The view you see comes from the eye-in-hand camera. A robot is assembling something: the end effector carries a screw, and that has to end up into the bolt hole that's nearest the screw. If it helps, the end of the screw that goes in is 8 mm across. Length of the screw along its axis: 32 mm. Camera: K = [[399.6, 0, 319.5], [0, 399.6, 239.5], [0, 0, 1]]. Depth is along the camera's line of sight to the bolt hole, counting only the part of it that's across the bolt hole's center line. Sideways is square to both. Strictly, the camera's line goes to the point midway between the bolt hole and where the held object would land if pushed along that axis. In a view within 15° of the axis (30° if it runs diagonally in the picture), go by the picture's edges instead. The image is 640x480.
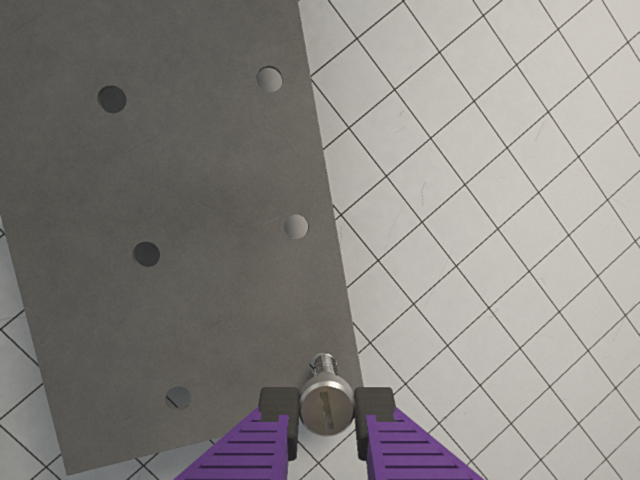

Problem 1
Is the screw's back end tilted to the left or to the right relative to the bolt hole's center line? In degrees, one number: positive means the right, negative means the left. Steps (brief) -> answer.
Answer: Tip at (325, 364)
30 mm back along its center line: (326, 407)
If it were straight, that would be at (344, 407)
The difference has a component of 16.4 px to the left
At about 3.79 px/mm, that's 16.4 / 3.79 = 4.3 mm
Its back end leans asin(4.3 / 30) = 8° that way, so its tip points to the right
Answer: -8
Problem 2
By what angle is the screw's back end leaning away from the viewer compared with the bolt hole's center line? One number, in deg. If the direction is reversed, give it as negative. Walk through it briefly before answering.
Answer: If it were straight, the screw would be seen about 24° from end-on
It's seen about 21° from end-on
Its back end leans 24 - 21 = 3° toward the viewer, so its tip points away from the viewer
Answer: -3
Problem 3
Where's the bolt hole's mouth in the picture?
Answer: (321, 364)
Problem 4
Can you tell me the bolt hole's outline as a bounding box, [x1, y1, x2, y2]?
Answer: [309, 353, 333, 376]
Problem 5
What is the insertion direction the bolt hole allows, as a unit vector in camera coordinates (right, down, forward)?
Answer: [-0.16, -0.07, 0.98]
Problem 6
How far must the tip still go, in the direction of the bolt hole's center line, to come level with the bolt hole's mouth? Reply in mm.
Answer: 2.2 mm
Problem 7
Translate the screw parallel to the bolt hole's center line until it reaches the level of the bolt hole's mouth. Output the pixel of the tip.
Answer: (324, 362)
